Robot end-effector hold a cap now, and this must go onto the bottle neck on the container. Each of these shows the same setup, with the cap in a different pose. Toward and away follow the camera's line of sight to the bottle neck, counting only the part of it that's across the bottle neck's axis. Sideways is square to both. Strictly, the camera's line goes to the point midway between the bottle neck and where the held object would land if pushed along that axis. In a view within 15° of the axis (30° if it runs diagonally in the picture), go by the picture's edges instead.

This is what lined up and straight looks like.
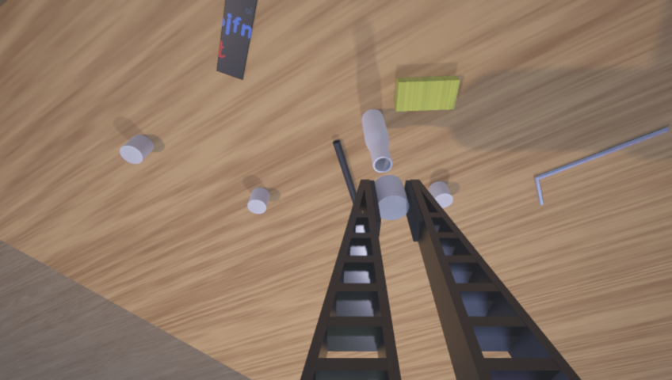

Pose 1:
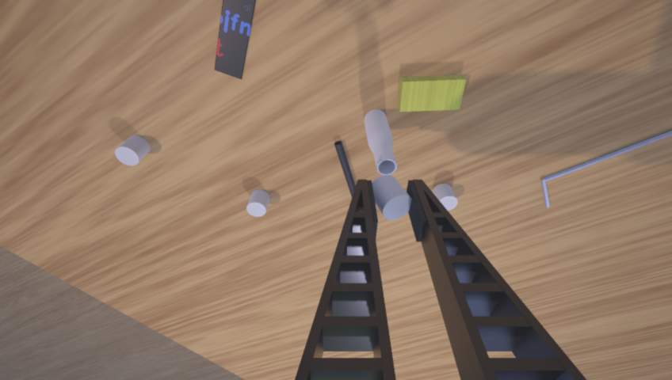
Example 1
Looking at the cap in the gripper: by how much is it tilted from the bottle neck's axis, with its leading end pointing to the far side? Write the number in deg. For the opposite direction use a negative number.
-7
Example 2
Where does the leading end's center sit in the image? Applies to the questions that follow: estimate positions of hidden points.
(382, 186)
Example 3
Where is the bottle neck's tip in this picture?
(386, 167)
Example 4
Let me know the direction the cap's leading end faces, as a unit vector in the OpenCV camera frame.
[-0.31, -0.60, 0.73]

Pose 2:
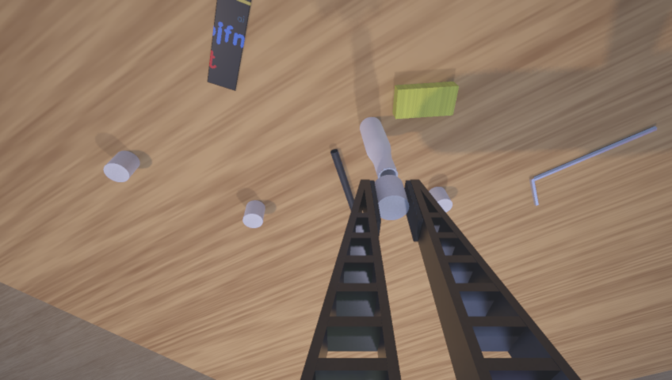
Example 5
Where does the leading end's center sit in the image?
(387, 186)
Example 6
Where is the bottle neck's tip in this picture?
(388, 176)
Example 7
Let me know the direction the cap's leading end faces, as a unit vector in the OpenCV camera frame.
[0.00, -0.61, 0.79]

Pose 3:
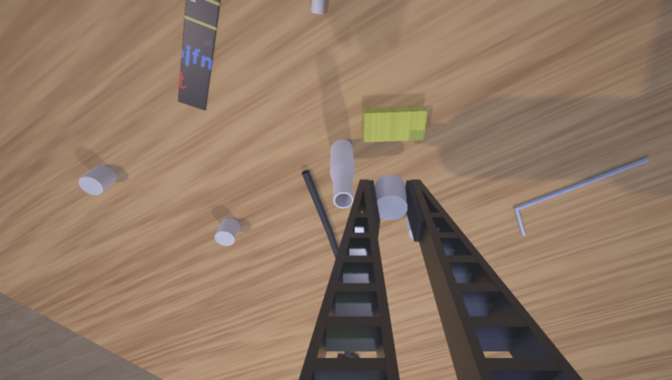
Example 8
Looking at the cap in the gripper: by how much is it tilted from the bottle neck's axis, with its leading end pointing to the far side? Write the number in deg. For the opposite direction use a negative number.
-2
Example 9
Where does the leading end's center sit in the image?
(389, 186)
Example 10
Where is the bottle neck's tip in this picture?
(343, 200)
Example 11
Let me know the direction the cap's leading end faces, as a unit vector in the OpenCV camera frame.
[0.12, -0.61, 0.78]

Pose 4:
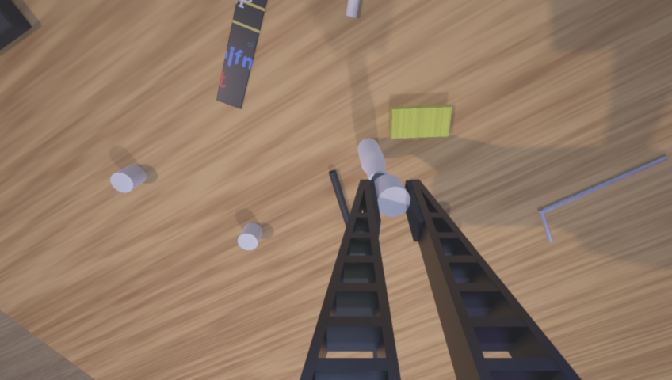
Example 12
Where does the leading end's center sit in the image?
(386, 188)
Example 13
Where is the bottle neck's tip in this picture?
(379, 180)
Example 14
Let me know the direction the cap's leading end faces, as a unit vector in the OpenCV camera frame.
[-0.04, -0.40, 0.92]

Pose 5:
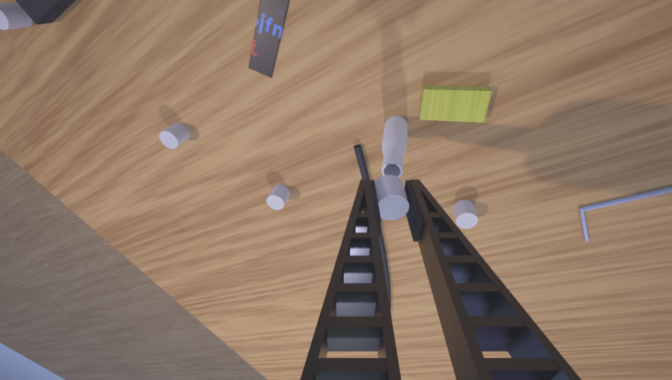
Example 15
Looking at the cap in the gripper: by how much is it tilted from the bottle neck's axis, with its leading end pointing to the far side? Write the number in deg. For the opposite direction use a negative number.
-2
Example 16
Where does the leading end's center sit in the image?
(387, 186)
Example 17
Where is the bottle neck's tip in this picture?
(391, 171)
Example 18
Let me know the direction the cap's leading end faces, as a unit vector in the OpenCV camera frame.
[0.00, -0.61, 0.79]

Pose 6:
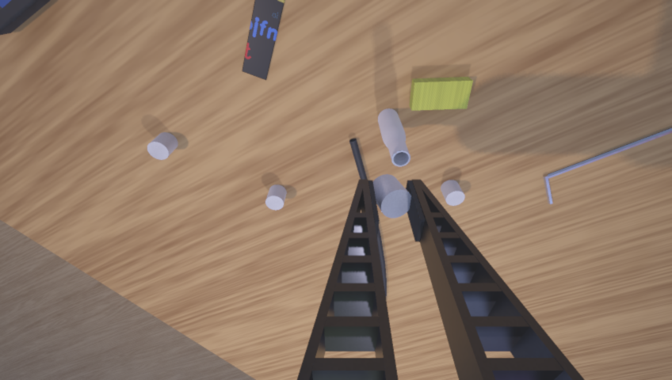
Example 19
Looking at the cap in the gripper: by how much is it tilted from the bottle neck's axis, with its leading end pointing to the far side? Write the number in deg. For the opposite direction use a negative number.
2
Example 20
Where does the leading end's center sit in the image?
(383, 187)
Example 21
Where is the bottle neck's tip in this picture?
(401, 158)
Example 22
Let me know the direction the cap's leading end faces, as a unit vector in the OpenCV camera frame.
[-0.22, -0.47, 0.85]
